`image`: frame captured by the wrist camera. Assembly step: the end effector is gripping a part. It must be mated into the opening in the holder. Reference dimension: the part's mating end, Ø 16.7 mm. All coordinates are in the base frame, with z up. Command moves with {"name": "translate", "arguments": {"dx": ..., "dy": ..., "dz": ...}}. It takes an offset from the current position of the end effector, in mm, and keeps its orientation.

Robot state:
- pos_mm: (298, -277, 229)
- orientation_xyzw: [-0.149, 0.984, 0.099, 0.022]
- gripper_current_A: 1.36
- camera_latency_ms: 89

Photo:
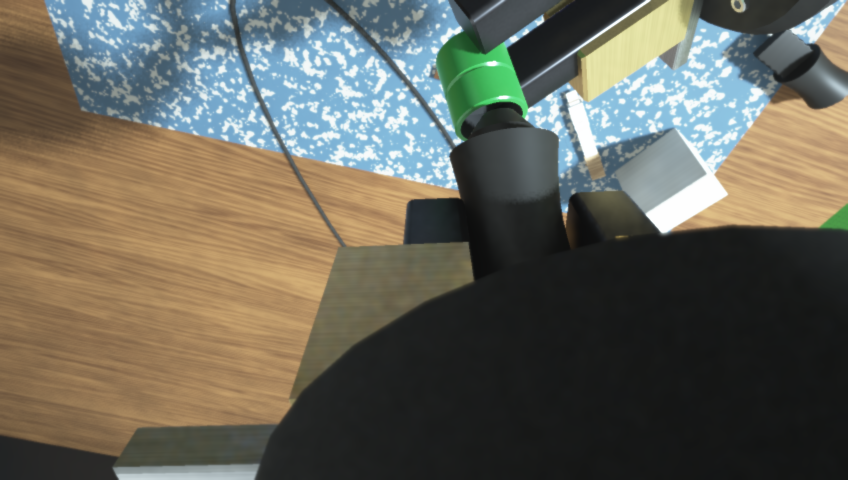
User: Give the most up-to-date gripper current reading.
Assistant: 1.36 A
